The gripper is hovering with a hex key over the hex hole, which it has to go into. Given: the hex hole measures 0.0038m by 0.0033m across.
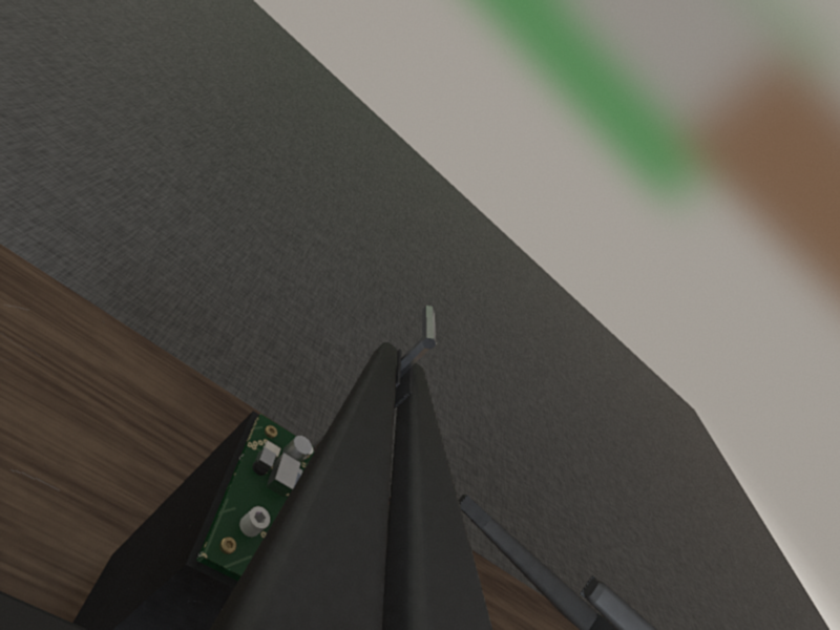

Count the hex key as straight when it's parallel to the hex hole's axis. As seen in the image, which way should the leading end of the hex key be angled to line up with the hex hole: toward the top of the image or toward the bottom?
top
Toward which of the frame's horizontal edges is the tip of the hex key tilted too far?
Toward the bottom edge
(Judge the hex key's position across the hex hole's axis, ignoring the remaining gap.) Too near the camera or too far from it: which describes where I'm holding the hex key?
Too far from it.
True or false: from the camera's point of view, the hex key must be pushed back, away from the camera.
False
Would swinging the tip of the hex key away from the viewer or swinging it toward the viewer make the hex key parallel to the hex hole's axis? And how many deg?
3° away
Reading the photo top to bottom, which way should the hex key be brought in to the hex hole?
Toward the bottom
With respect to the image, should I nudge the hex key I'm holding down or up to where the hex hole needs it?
down
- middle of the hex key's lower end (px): (317, 450)
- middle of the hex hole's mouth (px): (260, 517)
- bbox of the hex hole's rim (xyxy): [254, 511, 265, 522]
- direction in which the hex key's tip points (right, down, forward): [-0.66, 0.67, 0.34]
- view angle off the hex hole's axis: 42°
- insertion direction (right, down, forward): [-0.67, 0.63, 0.39]
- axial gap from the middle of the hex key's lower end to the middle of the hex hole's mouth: 25 mm
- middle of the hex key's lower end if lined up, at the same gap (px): (312, 471)
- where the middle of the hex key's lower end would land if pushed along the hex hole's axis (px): (266, 495)
